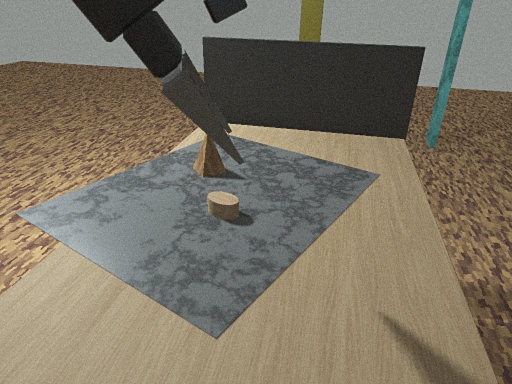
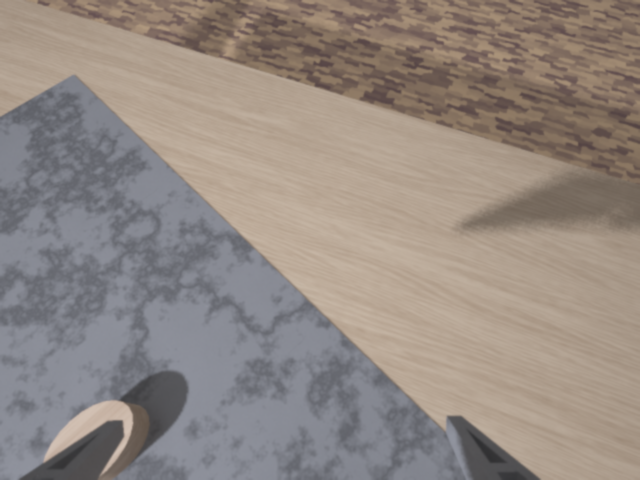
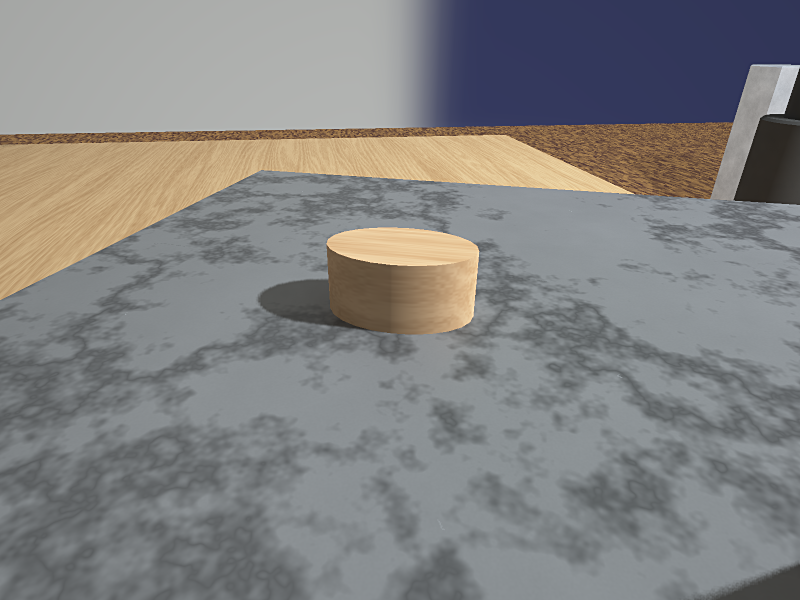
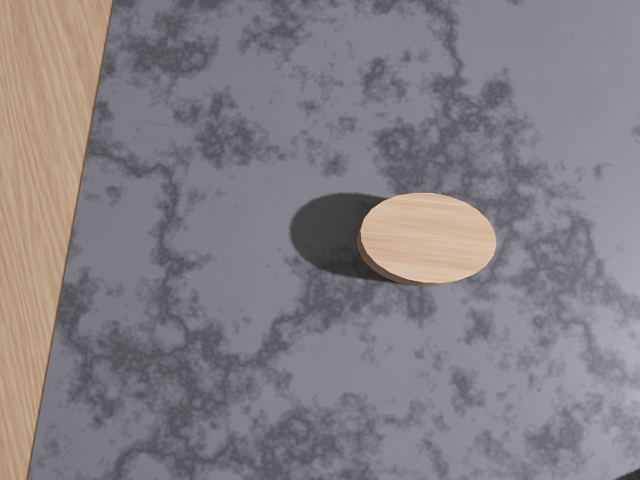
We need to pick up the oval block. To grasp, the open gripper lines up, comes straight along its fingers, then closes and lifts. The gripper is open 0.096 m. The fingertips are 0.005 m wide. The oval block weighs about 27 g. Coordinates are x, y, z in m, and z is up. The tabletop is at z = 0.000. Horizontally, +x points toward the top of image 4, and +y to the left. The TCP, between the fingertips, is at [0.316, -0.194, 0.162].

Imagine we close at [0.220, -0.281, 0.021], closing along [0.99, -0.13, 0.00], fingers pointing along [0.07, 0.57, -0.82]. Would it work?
Yes
